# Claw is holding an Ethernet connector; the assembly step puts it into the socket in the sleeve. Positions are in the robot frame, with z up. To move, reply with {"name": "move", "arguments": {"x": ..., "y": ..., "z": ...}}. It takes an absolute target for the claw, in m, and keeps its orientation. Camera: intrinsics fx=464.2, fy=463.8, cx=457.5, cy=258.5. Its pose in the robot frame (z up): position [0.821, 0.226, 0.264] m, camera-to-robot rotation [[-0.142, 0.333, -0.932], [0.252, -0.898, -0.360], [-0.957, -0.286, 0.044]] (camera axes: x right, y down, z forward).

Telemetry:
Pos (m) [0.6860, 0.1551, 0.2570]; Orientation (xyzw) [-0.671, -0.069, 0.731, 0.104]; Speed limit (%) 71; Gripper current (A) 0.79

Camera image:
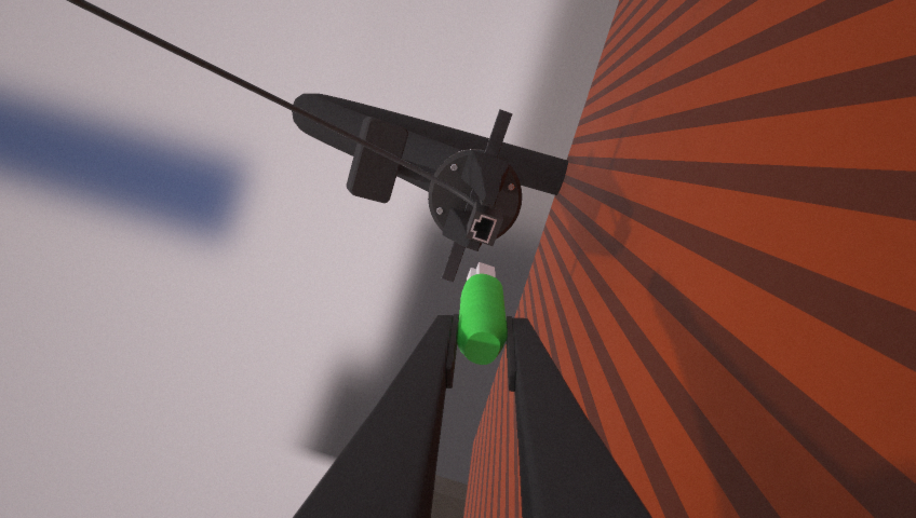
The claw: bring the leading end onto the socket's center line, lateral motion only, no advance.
{"name": "move", "arguments": {"x": 0.6858, "y": 0.1547, "z": 0.2553}}
